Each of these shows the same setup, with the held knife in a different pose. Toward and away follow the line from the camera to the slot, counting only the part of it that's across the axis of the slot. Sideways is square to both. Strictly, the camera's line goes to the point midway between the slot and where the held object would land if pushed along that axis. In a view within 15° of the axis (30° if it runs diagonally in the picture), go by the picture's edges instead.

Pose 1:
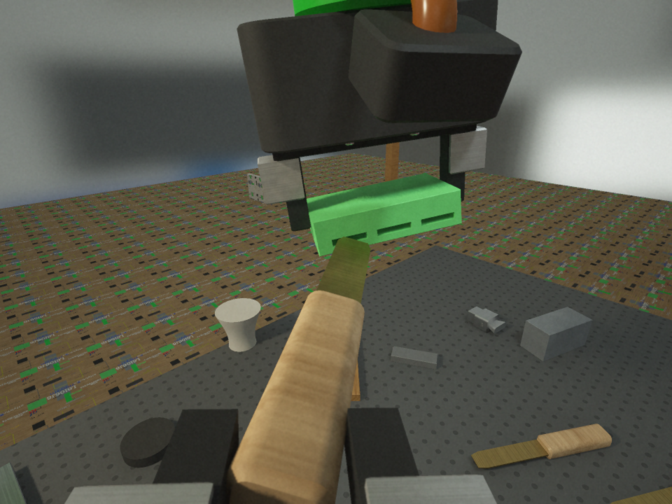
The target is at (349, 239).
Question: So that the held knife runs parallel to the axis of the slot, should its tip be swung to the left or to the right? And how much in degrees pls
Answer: left, 15.6°

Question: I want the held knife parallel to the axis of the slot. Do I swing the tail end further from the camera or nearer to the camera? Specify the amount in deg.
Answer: further, 9.7°

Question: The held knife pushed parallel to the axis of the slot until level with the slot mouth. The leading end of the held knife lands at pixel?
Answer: (354, 238)

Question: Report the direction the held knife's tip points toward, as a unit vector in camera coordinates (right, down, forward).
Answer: [0.14, -0.38, 0.92]

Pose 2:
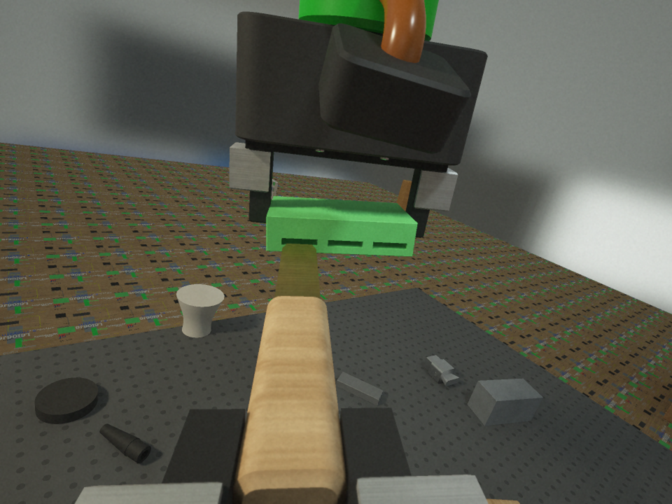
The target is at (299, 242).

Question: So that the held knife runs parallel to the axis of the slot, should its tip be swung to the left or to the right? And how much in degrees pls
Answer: 0.0°

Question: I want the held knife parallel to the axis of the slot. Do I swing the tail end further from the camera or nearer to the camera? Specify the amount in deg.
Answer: 0.0°

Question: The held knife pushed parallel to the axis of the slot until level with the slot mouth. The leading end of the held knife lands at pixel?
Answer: (299, 242)

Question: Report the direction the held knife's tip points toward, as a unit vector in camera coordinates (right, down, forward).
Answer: [-0.09, -0.36, 0.93]

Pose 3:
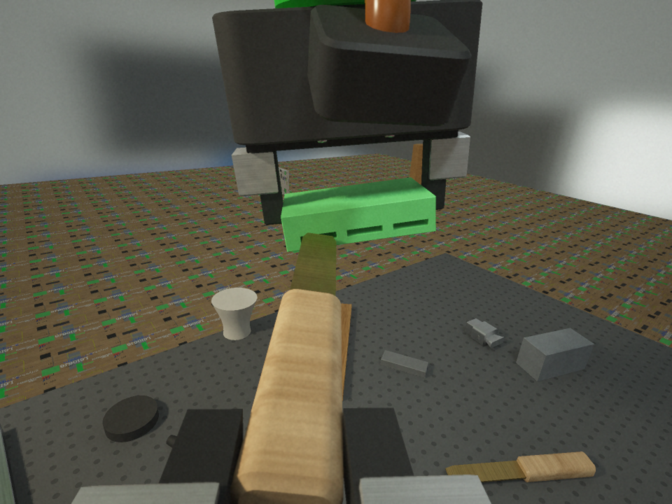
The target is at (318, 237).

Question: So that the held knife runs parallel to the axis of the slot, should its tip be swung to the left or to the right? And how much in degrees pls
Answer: left, 5.1°

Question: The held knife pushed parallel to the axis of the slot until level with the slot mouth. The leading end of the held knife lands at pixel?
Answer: (320, 234)

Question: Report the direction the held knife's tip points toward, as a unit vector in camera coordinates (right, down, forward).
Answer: [-0.01, -0.40, 0.92]

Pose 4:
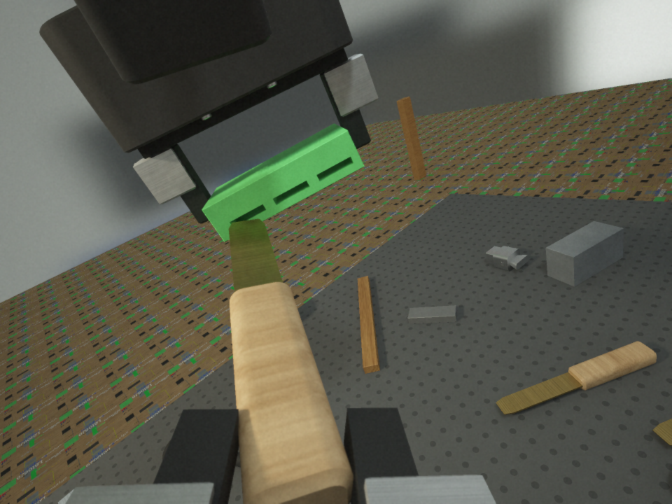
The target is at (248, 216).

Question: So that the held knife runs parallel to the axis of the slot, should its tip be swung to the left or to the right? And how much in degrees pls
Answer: right, 9.3°

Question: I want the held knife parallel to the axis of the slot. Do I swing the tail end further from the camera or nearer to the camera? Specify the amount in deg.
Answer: nearer, 1.9°

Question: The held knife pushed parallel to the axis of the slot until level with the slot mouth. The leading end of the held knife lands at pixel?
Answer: (246, 219)

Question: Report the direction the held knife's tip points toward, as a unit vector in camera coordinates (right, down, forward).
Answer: [-0.29, -0.45, 0.84]

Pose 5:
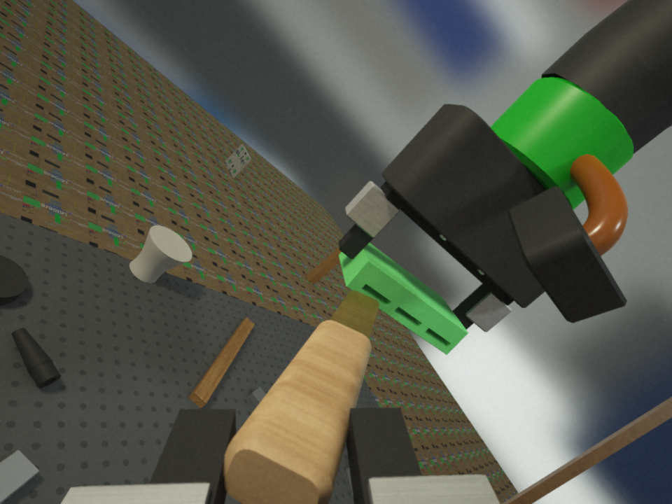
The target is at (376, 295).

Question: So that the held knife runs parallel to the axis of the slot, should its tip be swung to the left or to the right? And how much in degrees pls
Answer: left, 10.3°

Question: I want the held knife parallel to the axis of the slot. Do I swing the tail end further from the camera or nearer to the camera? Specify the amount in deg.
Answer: further, 17.8°

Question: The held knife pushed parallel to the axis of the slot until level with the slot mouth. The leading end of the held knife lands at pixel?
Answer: (363, 288)

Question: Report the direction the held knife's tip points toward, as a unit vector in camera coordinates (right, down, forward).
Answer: [0.18, -0.13, 0.97]

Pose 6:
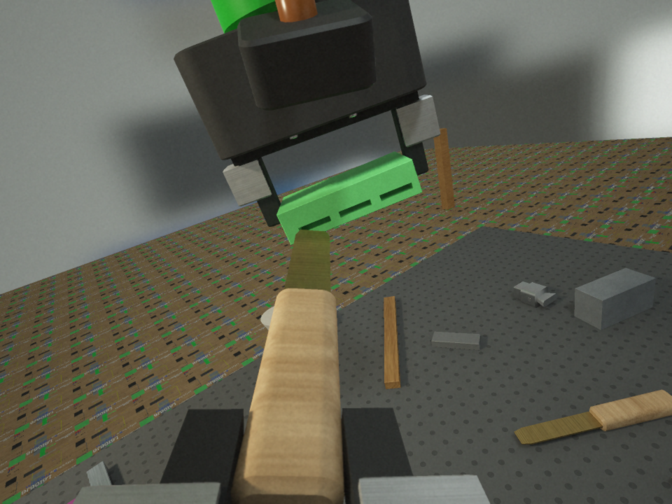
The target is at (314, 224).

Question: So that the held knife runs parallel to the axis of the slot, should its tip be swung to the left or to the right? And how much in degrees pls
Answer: left, 1.4°

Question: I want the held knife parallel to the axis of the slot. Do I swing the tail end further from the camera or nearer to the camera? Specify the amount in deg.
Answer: nearer, 4.0°

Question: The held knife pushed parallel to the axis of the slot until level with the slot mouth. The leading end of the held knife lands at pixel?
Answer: (313, 221)

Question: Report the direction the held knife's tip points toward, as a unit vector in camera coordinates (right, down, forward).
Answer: [-0.04, -0.41, 0.91]

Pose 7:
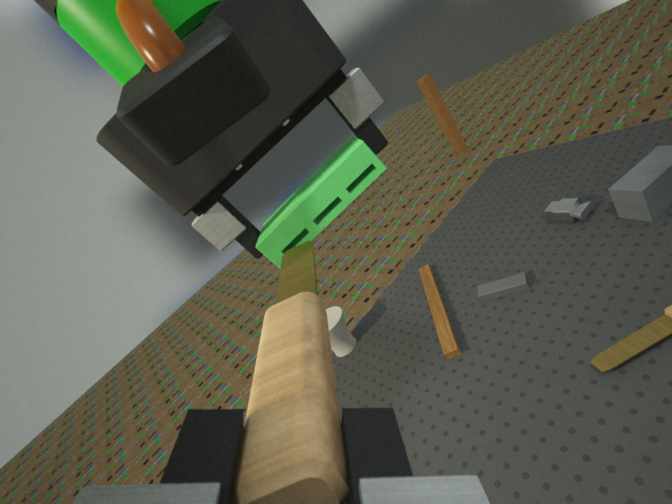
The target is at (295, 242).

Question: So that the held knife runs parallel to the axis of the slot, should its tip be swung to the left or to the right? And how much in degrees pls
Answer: right, 0.2°

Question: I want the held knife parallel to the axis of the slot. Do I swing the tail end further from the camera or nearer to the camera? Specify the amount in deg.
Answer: further, 0.2°

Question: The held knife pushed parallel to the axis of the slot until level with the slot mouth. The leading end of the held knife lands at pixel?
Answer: (298, 239)

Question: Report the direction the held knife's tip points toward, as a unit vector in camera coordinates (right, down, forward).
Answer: [-0.10, -0.35, 0.93]

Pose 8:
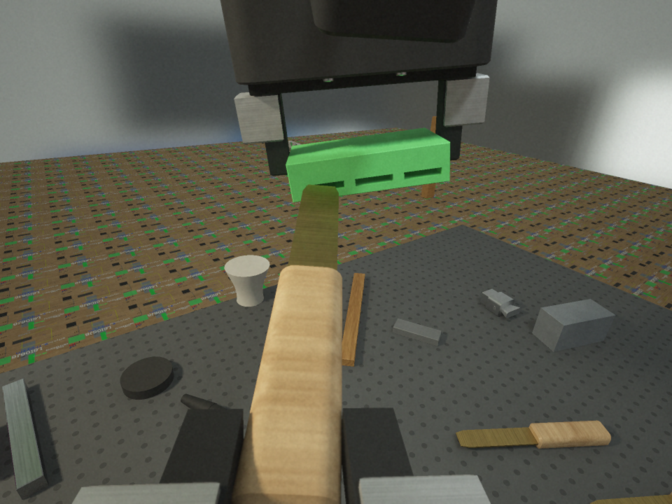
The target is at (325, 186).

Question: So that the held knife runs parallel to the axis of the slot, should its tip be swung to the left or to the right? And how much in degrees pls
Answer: left, 3.6°

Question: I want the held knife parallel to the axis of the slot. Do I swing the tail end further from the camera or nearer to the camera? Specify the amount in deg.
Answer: nearer, 9.2°

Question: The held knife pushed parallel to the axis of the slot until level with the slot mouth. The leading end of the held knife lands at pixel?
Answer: (321, 182)

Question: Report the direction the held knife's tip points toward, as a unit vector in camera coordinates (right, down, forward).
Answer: [0.00, -0.59, 0.81]
